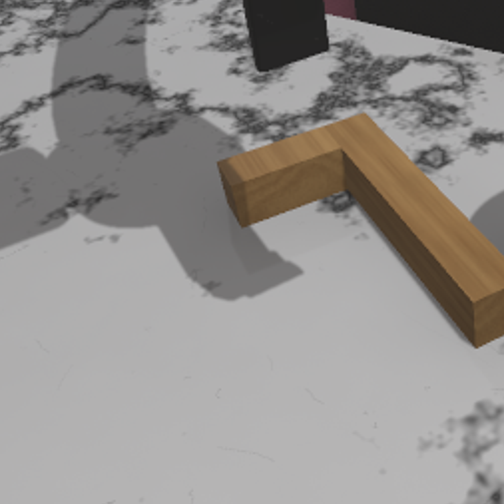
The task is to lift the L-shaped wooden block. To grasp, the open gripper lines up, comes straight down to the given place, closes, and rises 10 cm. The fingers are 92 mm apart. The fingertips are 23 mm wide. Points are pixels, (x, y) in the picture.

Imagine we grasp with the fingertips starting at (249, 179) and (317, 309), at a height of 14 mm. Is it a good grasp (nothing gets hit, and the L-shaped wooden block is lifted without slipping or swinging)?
No.
